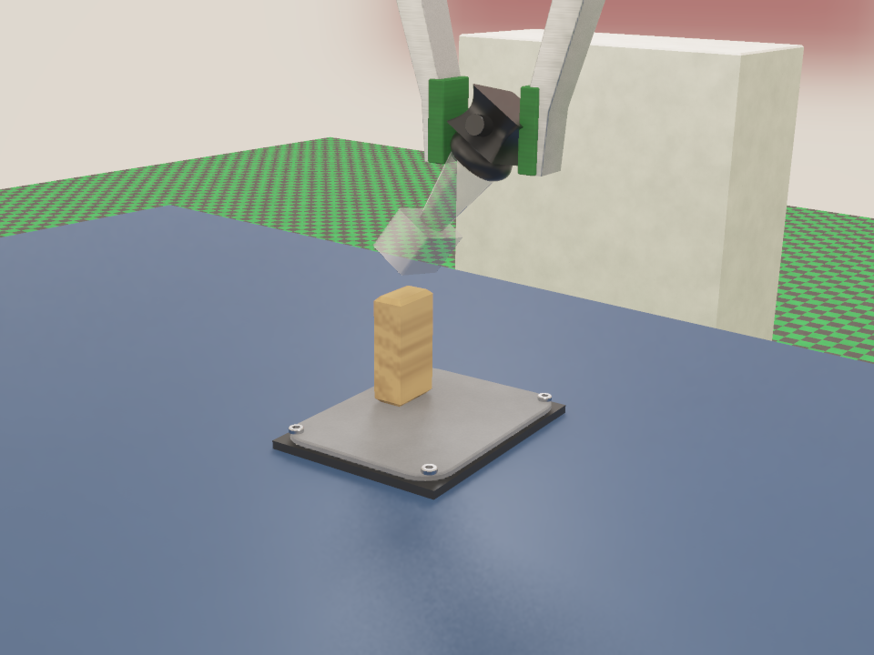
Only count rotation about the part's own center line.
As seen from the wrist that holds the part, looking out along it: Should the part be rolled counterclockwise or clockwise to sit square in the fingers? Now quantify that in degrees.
Clockwise, 4°
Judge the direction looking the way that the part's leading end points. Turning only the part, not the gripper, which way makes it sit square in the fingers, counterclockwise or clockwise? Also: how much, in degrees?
Clockwise, 4°
